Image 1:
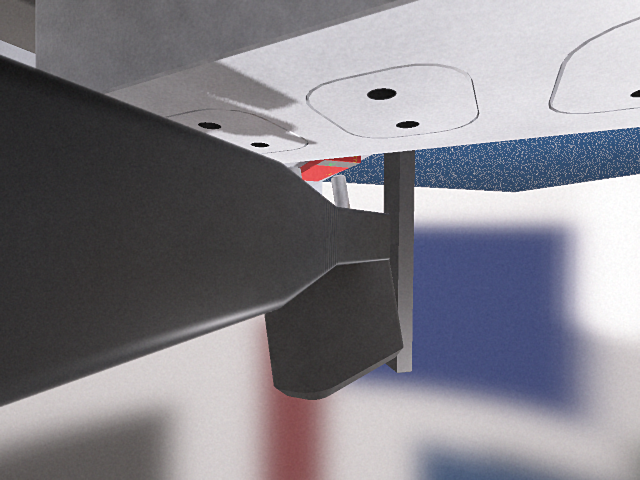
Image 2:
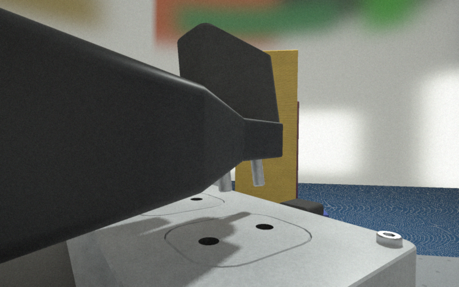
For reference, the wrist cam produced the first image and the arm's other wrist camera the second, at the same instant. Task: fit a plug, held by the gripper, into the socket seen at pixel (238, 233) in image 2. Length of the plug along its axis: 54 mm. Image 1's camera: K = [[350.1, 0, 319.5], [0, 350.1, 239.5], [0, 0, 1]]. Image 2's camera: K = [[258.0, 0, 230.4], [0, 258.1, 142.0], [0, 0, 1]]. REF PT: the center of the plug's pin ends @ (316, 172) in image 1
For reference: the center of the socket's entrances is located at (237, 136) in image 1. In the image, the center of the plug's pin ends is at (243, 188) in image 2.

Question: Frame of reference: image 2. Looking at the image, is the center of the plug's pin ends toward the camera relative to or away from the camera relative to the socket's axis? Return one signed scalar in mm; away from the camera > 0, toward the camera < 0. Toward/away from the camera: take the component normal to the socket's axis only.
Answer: +21.2

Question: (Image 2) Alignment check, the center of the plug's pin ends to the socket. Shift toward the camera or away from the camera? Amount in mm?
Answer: Toward, 21.2 mm

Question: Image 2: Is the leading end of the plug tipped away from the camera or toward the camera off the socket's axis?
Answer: Toward

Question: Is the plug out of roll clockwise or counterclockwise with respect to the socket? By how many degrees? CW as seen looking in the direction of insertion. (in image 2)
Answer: Counterclockwise, 13°

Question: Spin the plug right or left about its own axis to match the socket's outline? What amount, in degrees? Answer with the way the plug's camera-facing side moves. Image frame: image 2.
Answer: Left, 13°

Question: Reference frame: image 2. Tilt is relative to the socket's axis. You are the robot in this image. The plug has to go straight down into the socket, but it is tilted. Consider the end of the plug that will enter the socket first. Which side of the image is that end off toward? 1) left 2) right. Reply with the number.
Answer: 2

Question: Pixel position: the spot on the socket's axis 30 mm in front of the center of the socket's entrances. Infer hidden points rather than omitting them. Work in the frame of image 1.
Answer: (236, 252)

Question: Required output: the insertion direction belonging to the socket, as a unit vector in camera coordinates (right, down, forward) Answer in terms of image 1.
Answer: [0.01, -1.00, -0.01]

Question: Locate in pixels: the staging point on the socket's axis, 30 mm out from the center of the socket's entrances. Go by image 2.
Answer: (240, 122)

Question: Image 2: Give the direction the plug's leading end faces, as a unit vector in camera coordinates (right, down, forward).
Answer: [0.11, 0.99, -0.13]

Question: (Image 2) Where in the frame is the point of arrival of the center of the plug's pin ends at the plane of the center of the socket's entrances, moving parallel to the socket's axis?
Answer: (243, 211)

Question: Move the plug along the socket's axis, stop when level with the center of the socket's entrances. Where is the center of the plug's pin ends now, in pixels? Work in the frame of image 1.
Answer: (316, 142)

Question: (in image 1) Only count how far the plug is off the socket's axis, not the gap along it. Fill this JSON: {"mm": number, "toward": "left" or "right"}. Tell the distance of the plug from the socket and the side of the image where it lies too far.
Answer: {"mm": 21.0, "toward": "right"}

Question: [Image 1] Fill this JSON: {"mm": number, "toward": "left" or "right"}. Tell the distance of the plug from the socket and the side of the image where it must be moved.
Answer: {"mm": 21.0, "toward": "left"}
